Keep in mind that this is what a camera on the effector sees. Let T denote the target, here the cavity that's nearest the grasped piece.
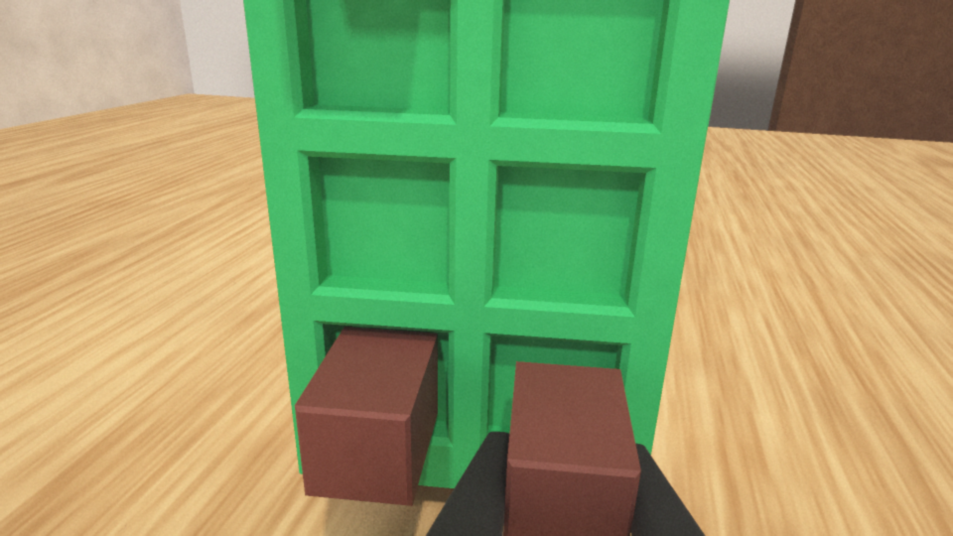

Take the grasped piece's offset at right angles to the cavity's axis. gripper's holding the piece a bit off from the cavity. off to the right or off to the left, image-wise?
to the right
